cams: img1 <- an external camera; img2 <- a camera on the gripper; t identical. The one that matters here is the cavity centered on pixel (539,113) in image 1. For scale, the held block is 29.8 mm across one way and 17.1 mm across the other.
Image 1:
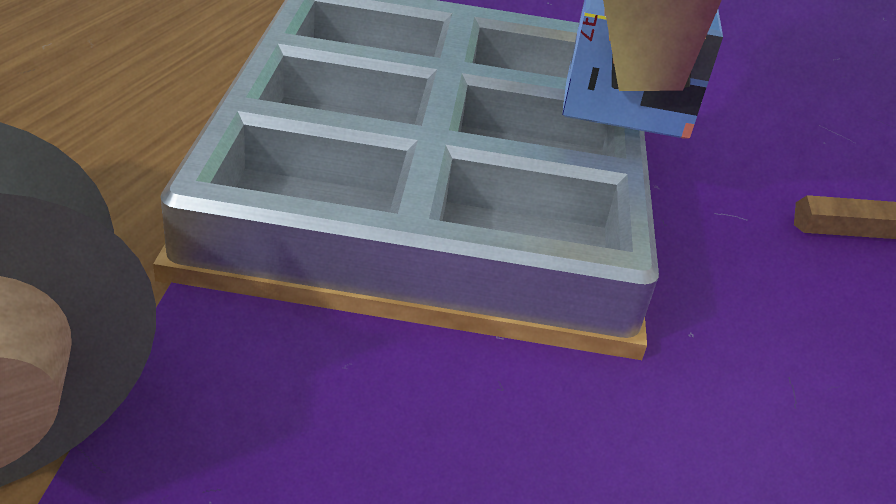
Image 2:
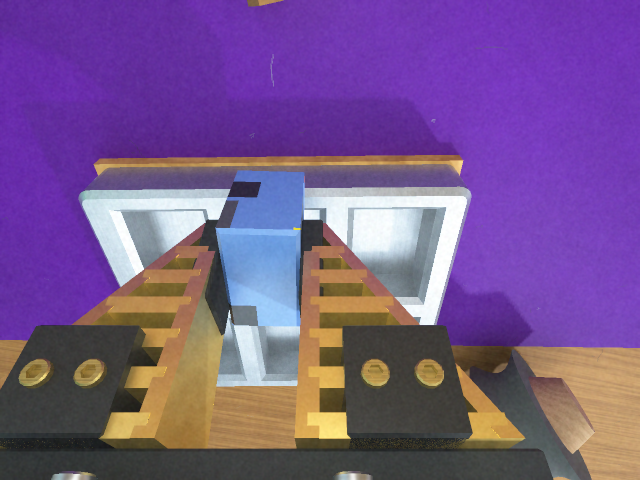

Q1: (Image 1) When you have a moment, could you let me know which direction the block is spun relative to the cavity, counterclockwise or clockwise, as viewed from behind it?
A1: Clockwise
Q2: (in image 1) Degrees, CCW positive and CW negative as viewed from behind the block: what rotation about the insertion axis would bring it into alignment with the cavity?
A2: 2°
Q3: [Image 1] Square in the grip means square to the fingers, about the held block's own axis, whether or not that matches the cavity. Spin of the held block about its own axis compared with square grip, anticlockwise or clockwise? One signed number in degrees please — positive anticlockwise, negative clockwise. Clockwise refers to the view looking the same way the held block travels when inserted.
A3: -2
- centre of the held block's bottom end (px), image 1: (625,111)
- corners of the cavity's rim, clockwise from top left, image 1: (468,78), (614,101), (617,152), (458,127)
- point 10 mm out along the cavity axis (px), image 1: (547,76)
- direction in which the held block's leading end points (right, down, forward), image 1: [-0.11, 0.77, 0.62]
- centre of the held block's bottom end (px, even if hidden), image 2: (274,217)
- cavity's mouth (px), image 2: (282,262)
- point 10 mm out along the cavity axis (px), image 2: (279,283)
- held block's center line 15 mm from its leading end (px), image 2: (268,251)
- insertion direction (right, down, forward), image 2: [0.00, -0.61, 0.80]
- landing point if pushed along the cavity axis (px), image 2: (275,210)
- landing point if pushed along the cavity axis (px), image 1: (621,125)
